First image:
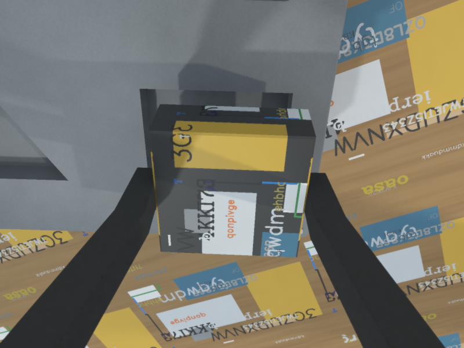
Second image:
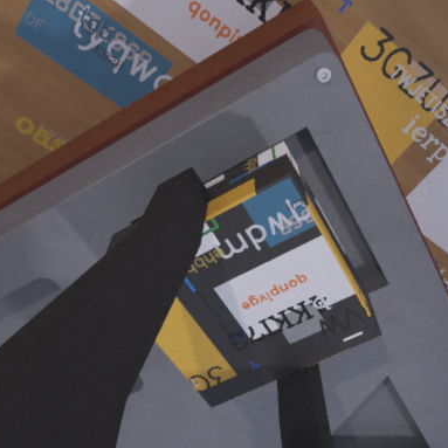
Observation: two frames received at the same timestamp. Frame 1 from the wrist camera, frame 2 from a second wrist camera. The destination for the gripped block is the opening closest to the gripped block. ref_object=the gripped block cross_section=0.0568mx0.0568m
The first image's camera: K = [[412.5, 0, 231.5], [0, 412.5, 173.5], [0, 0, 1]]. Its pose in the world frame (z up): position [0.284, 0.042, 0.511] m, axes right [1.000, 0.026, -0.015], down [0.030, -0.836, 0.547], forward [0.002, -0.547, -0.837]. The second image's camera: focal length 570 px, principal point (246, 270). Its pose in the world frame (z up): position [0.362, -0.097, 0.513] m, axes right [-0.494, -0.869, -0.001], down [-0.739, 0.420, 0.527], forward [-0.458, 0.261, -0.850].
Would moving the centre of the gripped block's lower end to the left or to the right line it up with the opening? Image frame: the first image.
Left
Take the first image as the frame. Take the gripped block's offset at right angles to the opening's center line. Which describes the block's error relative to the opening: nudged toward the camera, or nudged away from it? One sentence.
It's nudged toward the camera.
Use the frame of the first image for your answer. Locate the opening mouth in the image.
(215, 156)
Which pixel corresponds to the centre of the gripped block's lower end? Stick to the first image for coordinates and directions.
(232, 167)
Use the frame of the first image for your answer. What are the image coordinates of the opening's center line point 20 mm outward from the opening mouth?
(213, 181)
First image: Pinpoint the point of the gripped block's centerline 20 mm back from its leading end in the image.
(230, 196)
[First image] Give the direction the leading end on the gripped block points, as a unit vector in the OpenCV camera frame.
[0.03, -0.56, 0.83]
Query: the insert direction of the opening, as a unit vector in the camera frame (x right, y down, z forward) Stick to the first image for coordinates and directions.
[0.01, -0.55, 0.84]
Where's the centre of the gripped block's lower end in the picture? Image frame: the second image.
(244, 262)
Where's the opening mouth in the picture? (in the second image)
(263, 254)
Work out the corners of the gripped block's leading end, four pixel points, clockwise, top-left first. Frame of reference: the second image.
(116, 234), (282, 143), (363, 289), (214, 357)
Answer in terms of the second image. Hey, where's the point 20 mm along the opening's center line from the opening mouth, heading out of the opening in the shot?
(265, 288)
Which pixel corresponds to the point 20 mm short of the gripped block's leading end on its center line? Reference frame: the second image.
(245, 300)
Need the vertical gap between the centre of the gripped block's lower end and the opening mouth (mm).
14 mm
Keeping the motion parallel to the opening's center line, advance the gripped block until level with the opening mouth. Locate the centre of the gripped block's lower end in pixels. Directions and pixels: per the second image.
(244, 241)
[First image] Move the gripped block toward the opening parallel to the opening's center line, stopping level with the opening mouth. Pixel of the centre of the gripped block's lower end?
(232, 151)
